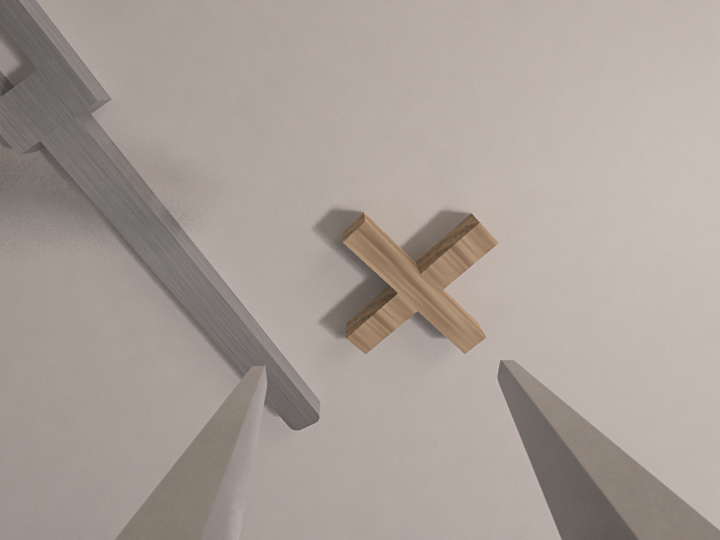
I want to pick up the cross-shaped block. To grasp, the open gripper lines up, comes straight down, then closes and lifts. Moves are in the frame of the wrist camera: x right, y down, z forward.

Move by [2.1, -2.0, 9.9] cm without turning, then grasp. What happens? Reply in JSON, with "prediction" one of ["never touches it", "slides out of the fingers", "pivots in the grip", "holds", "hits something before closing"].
{"prediction": "holds"}

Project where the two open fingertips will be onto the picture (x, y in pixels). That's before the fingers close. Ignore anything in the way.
[351, 285] and [475, 283]

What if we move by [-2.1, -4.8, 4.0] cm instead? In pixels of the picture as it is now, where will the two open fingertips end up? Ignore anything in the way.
[233, 214] and [405, 212]

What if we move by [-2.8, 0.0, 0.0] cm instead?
[163, 374] and [397, 368]
